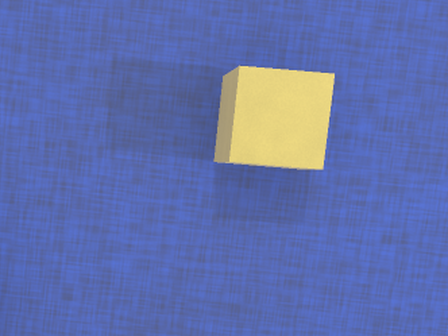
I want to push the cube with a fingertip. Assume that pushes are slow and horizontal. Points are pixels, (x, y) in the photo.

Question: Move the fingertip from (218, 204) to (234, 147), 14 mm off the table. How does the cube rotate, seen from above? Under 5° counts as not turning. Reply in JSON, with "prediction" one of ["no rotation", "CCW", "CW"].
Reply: {"prediction": "CW"}

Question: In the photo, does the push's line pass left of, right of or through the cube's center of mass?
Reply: Left of it

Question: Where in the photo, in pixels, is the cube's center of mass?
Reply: (270, 120)
